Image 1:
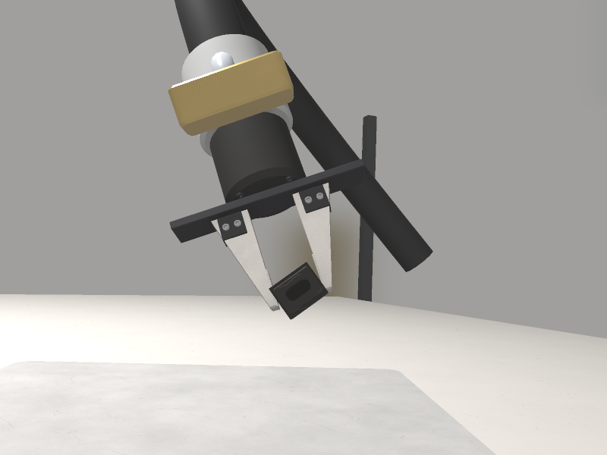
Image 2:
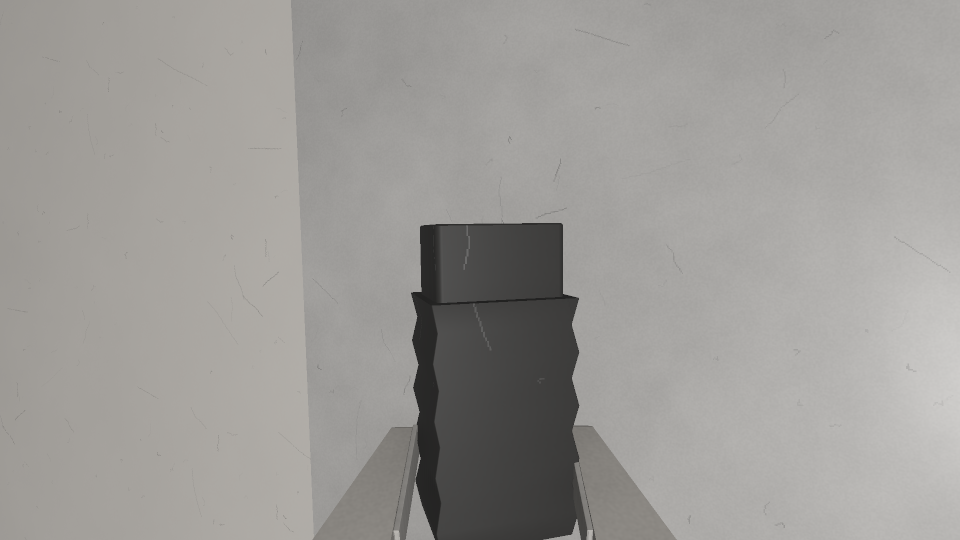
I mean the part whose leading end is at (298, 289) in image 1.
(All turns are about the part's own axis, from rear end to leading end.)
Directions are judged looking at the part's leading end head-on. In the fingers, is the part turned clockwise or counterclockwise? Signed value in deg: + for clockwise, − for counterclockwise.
-17
